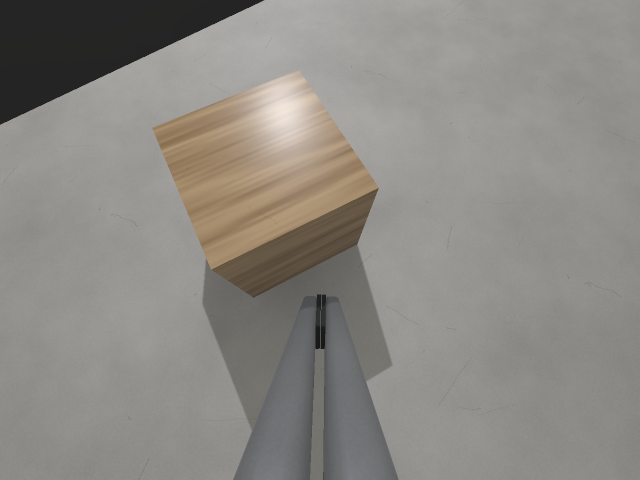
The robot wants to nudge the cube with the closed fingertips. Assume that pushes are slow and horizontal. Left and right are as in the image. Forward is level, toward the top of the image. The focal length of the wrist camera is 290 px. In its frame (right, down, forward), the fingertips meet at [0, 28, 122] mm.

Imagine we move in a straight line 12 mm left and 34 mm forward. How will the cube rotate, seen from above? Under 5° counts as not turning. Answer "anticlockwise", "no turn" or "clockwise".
no turn

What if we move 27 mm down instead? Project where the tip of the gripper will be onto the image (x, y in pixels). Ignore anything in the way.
[320, 311]
